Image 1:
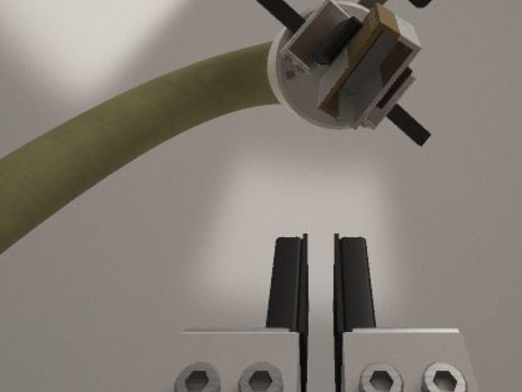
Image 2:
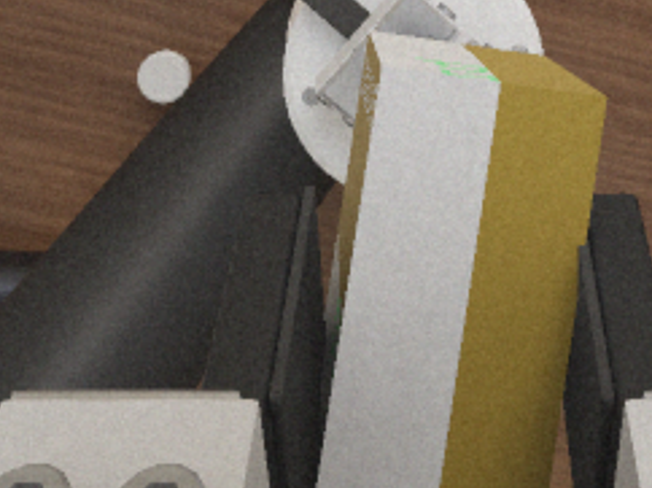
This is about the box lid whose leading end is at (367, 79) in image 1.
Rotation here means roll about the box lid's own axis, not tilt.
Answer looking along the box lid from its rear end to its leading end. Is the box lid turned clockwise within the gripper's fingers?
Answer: yes
